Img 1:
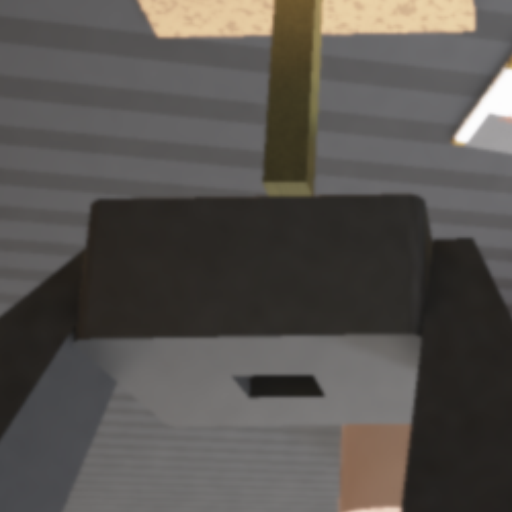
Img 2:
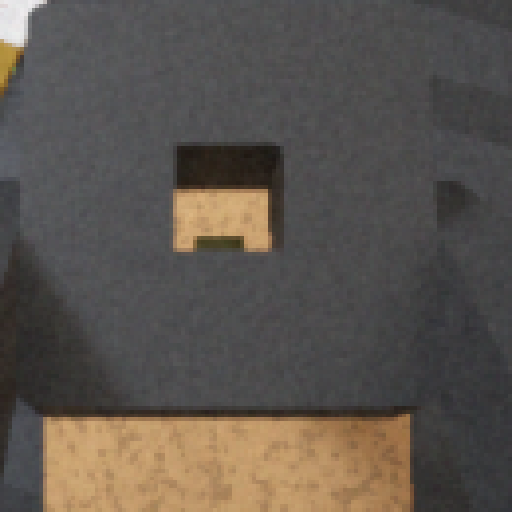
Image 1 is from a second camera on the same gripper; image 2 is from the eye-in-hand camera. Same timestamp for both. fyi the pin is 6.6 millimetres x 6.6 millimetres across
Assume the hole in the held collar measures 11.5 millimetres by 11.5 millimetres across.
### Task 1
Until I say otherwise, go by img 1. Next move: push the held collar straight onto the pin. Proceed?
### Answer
Yes. It's lined up and straight, so slide it straight on.
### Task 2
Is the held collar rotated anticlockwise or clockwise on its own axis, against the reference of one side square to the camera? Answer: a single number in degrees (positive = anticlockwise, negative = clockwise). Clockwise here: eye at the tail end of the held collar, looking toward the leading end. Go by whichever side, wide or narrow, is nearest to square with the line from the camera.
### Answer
12
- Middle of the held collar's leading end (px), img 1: [287, 259]
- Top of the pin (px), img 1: [288, 191]
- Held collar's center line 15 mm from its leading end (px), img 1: [281, 355]
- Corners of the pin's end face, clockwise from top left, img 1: [262, 182], [306, 181], [313, 200], [271, 201]
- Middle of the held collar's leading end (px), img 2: [221, 236]
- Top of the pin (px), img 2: [219, 260]
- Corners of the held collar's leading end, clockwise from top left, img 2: [43, 63], [394, 66], [407, 419], [34, 419]
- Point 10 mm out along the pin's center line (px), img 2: [223, 244]
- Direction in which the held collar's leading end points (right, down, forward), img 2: [0.03, 0.18, 0.98]
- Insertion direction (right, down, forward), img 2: [0.03, 0.19, 0.98]
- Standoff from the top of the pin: 10.9 mm
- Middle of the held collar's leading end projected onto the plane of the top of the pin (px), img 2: [218, 254]
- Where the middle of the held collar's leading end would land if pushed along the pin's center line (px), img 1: [290, 194]
